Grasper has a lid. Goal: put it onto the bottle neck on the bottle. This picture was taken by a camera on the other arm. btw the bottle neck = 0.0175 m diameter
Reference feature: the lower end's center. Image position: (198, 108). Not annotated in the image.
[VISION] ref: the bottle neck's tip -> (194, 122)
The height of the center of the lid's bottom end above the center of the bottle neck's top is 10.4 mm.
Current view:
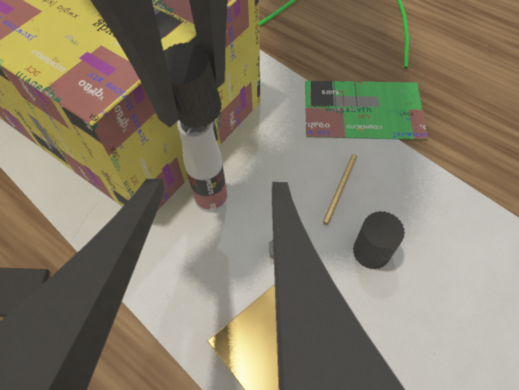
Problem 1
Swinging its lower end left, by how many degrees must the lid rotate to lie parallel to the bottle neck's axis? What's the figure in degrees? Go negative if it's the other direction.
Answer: 6
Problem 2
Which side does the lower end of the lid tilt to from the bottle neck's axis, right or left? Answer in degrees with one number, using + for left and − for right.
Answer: -6
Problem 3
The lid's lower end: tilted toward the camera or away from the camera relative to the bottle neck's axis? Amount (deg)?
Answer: 4° away
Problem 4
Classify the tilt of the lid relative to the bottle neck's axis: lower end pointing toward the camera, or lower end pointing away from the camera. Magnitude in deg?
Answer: 4° away
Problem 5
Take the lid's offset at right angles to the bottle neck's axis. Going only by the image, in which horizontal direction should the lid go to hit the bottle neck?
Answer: Leftward
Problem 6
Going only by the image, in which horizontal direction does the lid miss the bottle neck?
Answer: Rightward
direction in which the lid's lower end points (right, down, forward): [0.10, 0.42, 0.90]
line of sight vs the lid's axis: 39°
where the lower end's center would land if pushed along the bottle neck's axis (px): (201, 121)
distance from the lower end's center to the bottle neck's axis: 3.4 mm
